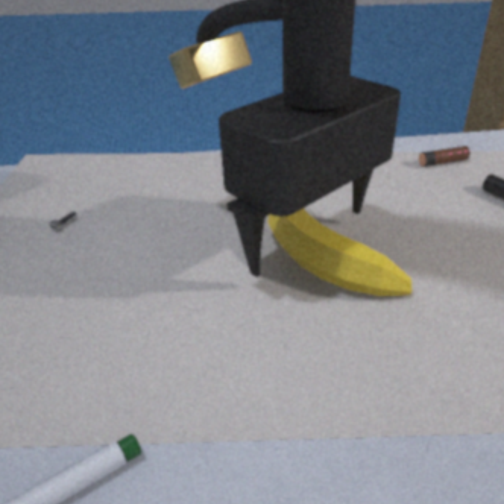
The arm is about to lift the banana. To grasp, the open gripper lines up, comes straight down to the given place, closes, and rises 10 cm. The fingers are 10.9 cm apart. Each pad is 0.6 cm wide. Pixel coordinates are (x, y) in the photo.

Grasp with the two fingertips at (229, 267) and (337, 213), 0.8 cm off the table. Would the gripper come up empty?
No
